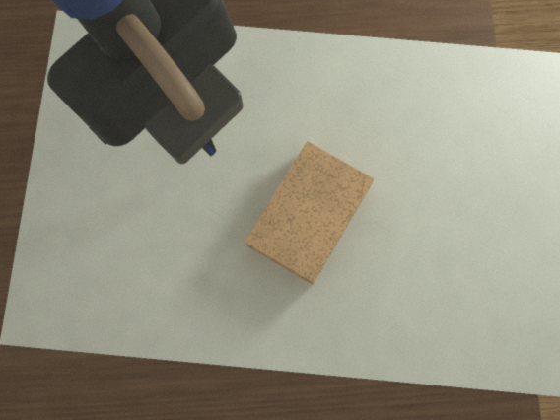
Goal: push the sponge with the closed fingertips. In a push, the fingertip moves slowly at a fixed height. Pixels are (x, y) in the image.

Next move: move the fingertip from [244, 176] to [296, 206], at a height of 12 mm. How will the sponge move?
It slides along with almost no turn.
